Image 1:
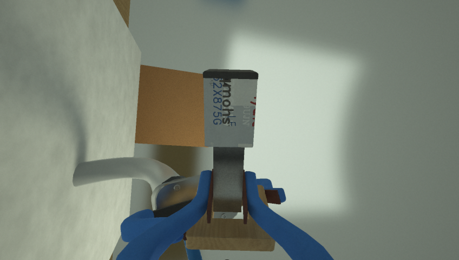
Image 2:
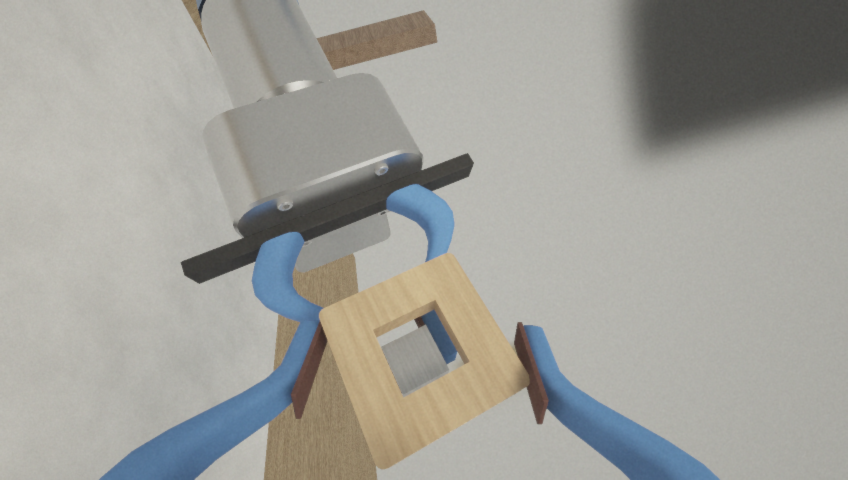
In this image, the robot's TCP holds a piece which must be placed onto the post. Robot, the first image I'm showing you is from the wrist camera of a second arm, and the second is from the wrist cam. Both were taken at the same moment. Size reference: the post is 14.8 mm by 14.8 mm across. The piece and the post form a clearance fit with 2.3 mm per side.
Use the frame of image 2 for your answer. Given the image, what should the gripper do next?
It's lined up and straight, so push it straight on.
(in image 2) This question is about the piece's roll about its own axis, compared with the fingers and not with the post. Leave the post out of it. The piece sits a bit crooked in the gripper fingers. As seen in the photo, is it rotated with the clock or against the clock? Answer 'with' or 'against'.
against
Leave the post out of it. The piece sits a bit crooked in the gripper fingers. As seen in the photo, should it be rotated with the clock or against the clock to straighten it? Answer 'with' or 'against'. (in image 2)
with
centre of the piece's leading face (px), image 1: (230, 206)
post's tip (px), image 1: (227, 202)
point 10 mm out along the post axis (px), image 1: (227, 217)
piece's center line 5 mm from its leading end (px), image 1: (230, 213)
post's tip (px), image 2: (414, 358)
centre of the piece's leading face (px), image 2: (420, 352)
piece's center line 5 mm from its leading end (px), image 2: (420, 348)
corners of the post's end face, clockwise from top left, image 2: (380, 346), (425, 324), (449, 369), (402, 395)
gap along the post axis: 2.0 mm
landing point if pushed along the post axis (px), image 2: (420, 354)
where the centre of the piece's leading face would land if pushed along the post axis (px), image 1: (230, 203)
